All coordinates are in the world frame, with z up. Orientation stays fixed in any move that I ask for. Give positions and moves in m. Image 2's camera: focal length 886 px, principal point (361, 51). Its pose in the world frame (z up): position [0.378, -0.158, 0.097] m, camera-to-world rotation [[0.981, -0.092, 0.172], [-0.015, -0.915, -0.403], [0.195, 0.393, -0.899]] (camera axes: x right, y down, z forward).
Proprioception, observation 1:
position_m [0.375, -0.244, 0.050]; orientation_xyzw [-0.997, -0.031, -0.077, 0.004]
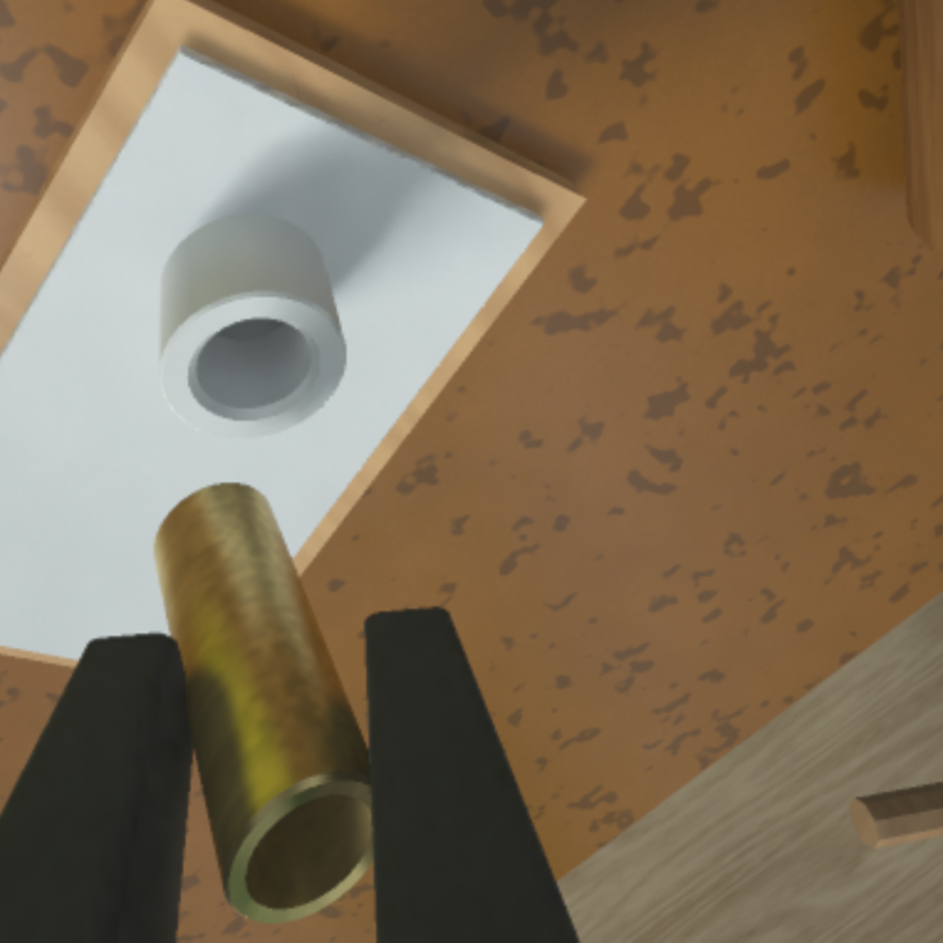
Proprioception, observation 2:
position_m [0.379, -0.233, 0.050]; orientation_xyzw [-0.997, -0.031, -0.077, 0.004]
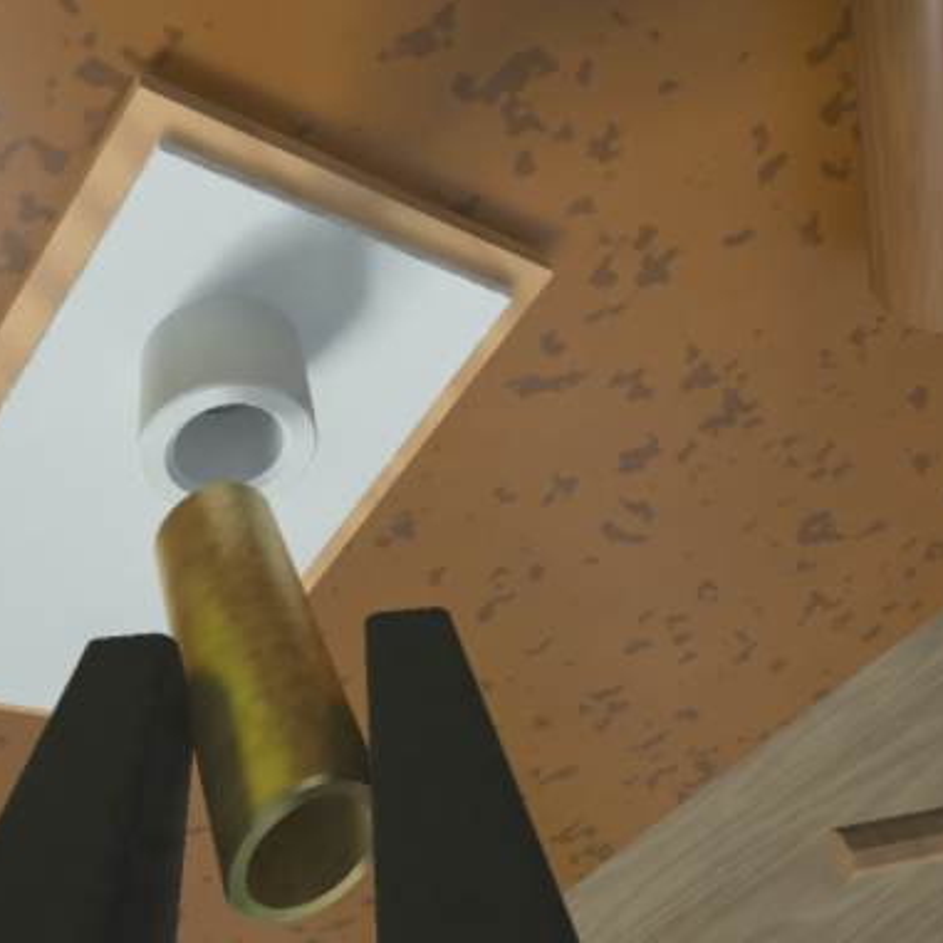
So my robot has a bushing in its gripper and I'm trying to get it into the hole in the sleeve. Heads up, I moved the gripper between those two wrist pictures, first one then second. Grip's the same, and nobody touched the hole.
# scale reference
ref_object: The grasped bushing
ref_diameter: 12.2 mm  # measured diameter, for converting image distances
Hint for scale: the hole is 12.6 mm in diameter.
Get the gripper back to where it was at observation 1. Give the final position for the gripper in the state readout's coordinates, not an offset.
[0.375, -0.244, 0.050]
